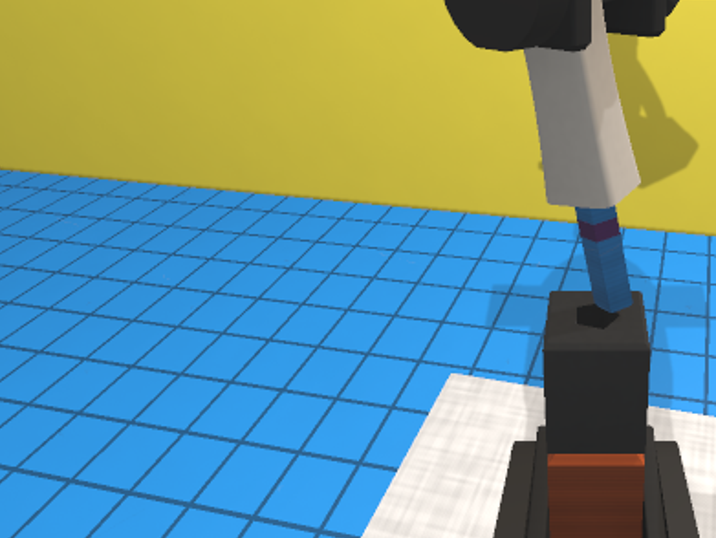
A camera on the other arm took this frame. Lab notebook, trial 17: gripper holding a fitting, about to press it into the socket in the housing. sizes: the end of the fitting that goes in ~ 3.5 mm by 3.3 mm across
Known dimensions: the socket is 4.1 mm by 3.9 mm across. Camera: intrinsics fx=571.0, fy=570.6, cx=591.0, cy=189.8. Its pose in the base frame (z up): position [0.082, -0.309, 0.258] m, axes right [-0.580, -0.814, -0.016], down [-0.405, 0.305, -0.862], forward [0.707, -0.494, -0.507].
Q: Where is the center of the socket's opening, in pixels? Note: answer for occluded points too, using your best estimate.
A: (596,315)
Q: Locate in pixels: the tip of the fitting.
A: (615,302)
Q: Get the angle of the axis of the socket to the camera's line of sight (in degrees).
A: 55 degrees
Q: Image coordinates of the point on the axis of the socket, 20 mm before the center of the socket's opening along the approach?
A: (597,95)
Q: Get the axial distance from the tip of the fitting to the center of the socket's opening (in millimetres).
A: 1.0 mm
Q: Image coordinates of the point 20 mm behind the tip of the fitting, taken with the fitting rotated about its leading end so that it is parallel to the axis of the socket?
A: (619,80)
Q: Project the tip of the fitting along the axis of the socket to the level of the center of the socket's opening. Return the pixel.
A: (615,311)
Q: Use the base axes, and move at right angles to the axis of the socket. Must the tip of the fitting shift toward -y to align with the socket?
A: no
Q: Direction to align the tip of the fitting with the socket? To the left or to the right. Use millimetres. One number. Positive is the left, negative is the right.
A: 1.7
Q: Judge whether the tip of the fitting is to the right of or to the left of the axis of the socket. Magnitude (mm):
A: right, 1.7 mm
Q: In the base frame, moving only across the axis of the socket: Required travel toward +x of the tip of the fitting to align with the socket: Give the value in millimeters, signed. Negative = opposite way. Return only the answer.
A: 0.6
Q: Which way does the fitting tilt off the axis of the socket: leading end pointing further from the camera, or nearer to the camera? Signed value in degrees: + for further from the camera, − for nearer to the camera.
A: -1
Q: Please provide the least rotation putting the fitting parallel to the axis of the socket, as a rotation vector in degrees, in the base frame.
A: [8, -7, -1]
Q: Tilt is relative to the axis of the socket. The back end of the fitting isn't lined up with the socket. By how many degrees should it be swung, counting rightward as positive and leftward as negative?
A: +10°
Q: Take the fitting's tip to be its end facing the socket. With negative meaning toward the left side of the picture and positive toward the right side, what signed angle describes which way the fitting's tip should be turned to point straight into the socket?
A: -10°
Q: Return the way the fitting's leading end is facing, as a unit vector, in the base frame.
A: [-0.21, -0.05, -0.98]
